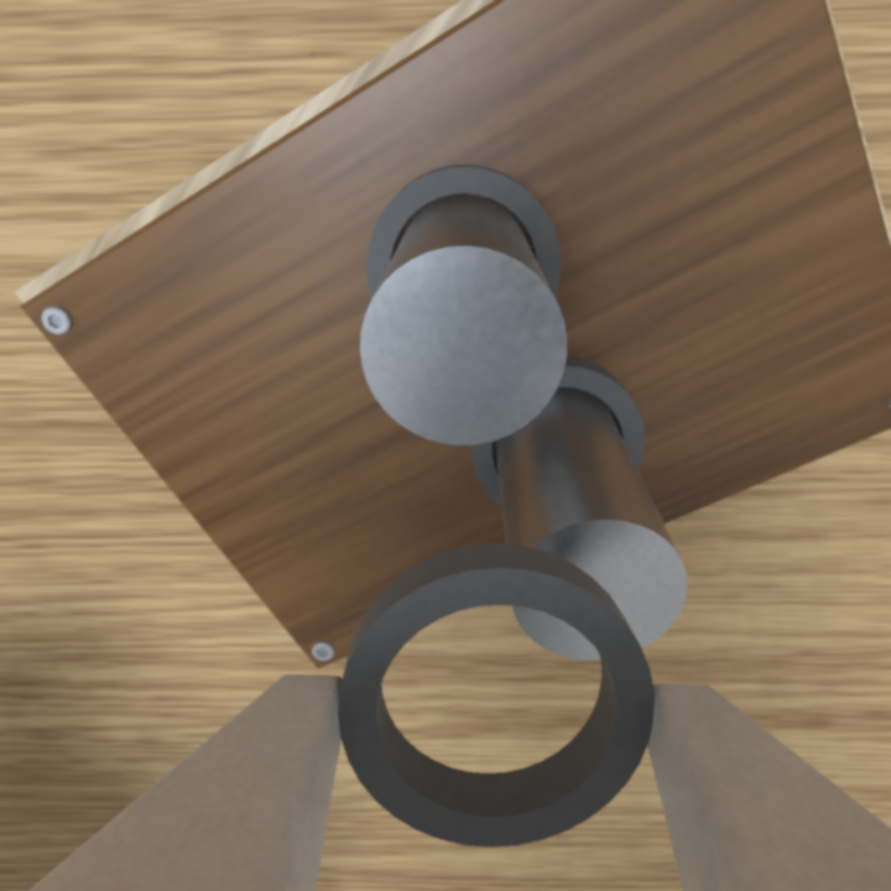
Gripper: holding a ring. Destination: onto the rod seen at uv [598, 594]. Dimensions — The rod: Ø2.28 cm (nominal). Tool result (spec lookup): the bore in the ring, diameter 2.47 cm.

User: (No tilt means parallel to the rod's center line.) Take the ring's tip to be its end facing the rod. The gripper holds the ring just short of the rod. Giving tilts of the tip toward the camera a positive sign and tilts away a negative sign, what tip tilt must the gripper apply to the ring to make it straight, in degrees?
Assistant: +11.6°

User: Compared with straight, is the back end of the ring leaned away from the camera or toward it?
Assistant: Toward the camera

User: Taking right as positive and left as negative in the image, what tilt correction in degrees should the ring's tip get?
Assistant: 4.6°
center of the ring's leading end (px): (491, 678)
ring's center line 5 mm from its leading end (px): (495, 705)
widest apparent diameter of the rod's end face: 176 px
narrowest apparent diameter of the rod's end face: 139 px
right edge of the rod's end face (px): (687, 581)
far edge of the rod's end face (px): (606, 659)
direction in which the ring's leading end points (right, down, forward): [-0.02, -0.24, 0.97]
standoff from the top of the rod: 14.6 mm
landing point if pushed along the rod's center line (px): (487, 595)
